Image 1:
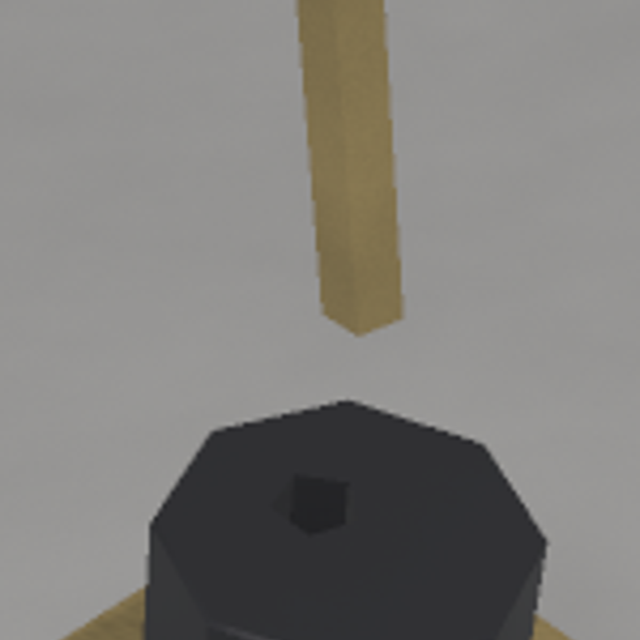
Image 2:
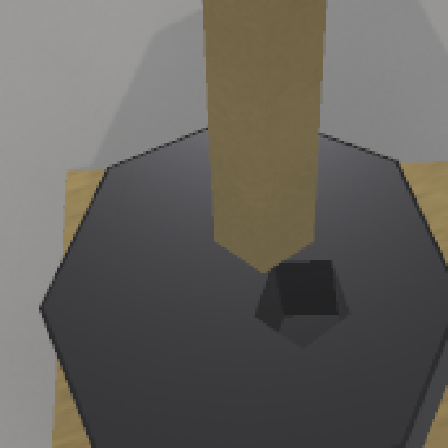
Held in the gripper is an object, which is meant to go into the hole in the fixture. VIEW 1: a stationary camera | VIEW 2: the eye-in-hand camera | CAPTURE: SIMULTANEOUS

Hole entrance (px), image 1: [316, 504]
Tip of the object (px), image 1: [364, 307]
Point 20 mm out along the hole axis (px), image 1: [327, 394]
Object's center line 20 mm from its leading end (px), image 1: [356, 190]
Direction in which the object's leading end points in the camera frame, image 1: [-0.01, 0.72, 0.70]
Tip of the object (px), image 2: [264, 226]
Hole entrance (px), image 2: [302, 300]
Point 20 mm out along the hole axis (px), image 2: [293, 247]
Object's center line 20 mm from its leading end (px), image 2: [264, 135]
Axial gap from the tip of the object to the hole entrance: 35.0 mm
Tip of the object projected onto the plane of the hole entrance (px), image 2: [284, 322]
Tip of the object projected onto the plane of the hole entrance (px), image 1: [343, 503]
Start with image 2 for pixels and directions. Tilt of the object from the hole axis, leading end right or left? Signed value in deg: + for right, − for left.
-5
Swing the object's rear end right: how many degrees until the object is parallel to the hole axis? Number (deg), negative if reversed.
-5
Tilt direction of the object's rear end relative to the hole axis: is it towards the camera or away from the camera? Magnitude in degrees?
6° away
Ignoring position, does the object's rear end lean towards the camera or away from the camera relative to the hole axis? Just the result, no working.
Away
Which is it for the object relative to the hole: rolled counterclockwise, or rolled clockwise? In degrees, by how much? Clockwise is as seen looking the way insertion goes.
0°
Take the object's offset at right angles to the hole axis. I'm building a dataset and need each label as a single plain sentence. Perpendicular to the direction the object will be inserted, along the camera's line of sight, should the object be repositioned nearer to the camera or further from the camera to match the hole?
It should be repositioned further from the camera.
